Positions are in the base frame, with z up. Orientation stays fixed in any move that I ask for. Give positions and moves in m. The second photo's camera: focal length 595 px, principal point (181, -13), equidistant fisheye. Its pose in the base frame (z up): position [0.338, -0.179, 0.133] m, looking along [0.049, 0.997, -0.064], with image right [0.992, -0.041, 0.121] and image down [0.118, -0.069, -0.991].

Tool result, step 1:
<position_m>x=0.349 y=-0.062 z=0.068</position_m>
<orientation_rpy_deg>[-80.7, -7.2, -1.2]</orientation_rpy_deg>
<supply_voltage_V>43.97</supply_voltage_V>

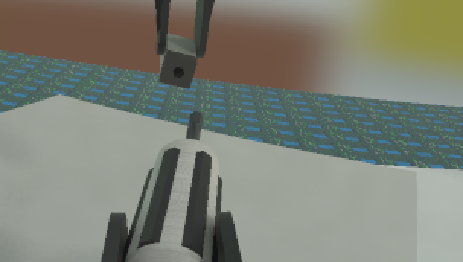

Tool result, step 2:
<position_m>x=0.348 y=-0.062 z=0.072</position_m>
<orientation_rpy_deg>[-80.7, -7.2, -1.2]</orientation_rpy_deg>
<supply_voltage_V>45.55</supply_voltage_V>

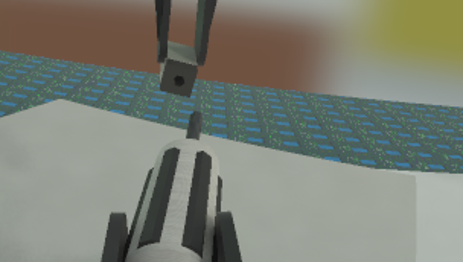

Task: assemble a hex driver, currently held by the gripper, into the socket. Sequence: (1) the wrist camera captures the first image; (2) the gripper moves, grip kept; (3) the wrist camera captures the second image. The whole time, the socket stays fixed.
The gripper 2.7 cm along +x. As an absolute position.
x=0.375 y=-0.062 z=0.072

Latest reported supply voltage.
45.55 V

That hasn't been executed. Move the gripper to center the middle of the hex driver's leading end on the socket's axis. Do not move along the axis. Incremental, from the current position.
x=-0.005 y=0.000 z=0.001
